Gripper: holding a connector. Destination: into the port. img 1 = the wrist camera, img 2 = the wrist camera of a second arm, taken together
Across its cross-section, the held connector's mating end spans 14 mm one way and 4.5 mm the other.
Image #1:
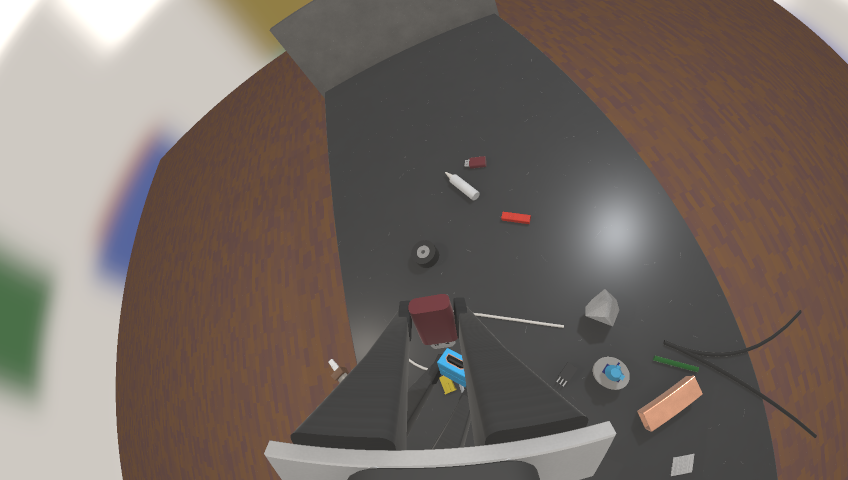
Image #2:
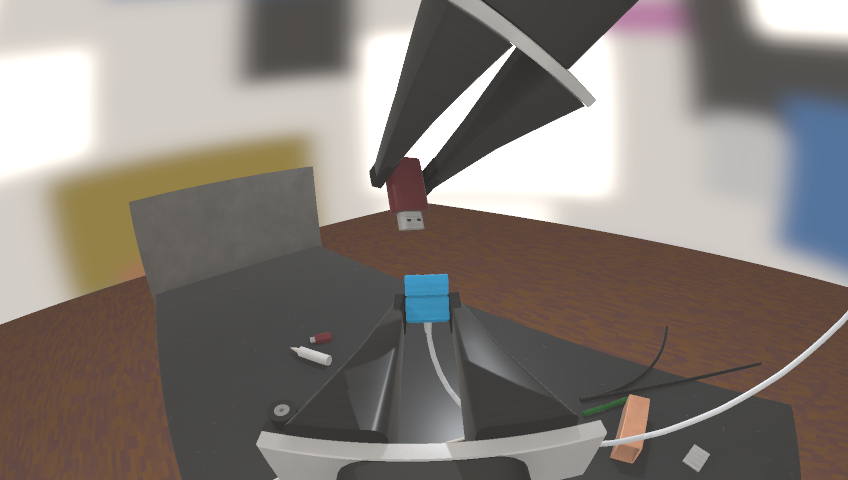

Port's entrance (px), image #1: (456, 362)
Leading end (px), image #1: (443, 344)
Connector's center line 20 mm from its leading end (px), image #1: (436, 325)
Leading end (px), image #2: (413, 229)
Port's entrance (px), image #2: (426, 274)
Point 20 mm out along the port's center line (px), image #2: (424, 235)
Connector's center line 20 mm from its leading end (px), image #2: (406, 192)
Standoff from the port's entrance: 2.33 cm
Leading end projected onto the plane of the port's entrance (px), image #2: (414, 275)
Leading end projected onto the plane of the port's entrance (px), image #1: (446, 360)
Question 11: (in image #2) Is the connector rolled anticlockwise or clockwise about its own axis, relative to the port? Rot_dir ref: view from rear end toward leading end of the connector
Anticlockwise
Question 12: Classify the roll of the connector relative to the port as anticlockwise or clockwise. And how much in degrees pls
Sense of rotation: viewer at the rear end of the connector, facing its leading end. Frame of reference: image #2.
Anticlockwise, 36.7°
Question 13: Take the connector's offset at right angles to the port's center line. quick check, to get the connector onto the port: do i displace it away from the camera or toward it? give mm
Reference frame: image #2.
away from the camera, 1.6 mm
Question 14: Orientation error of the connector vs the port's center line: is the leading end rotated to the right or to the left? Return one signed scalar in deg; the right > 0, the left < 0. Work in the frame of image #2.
7.9
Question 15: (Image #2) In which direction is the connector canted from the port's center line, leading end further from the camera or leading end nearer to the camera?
Nearer
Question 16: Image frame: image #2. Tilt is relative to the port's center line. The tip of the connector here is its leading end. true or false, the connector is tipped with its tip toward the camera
true
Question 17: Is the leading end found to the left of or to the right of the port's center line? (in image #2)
Left
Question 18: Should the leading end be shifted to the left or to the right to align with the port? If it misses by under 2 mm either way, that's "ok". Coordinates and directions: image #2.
Right
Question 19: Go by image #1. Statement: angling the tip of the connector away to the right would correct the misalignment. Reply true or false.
false
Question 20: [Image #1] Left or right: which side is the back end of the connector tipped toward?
Left
